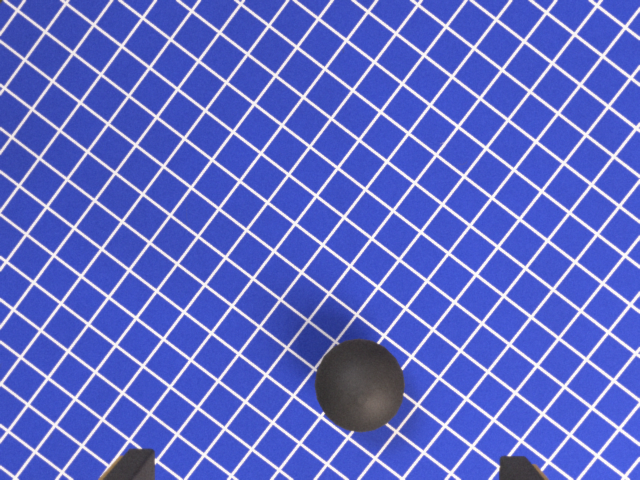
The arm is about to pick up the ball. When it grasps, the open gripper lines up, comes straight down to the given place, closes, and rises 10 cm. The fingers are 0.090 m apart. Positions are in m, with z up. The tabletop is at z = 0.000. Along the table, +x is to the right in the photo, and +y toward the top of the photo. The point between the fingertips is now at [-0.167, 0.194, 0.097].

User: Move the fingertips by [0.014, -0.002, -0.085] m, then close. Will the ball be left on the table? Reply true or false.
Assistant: false
